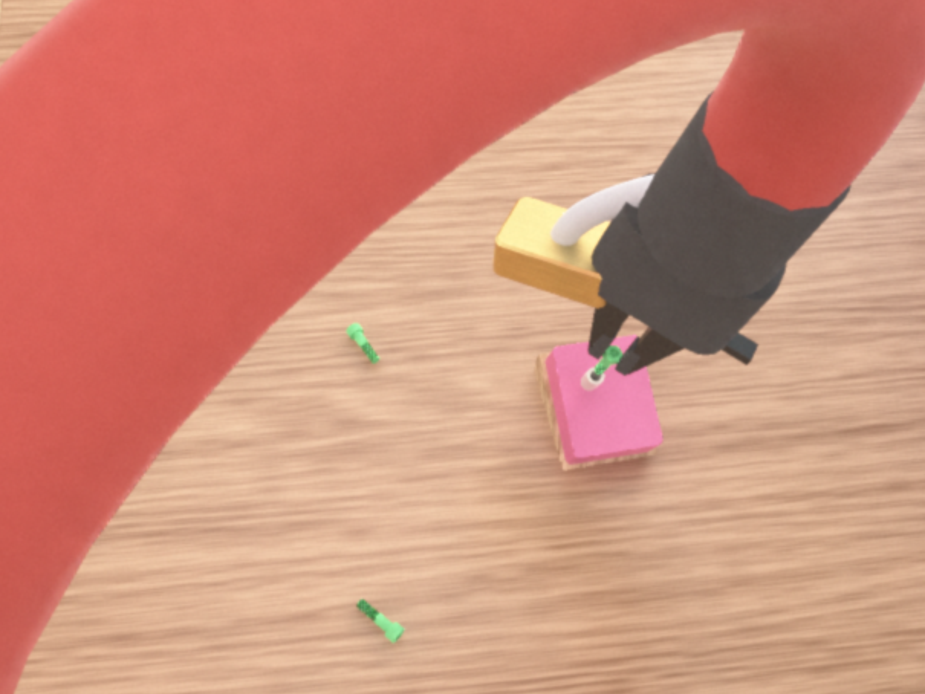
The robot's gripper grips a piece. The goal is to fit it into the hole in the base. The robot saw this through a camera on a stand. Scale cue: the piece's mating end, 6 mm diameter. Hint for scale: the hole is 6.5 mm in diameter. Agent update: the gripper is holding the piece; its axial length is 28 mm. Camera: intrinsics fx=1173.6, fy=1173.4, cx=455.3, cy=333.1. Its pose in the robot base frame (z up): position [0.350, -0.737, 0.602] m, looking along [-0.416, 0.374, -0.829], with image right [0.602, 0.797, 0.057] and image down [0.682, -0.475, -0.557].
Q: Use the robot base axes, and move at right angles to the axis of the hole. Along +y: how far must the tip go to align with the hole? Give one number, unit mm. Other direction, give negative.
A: +0.4

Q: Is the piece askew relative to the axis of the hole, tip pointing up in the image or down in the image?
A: down

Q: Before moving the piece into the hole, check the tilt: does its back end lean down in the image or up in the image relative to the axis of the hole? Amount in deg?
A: 4.8° up

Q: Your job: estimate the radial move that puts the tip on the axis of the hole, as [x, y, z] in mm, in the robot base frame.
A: [0.9, 0.4, -0.2]

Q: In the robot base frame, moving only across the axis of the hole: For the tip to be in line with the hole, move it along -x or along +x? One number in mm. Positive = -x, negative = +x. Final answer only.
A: -0.9

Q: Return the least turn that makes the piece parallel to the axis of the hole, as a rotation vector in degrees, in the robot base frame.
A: [5, 2, -1]
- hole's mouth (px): (595, 375)
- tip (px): (599, 369)
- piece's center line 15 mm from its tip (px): (607, 361)
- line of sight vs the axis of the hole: 19.2°
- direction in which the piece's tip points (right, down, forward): [-0.17, 0.34, 0.92]
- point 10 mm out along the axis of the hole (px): (600, 371)

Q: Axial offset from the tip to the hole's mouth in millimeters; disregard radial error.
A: Can't tell exactly at this size: probably 0 to 26 mm. A closer look would settle it.
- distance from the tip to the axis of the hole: 1.0 mm
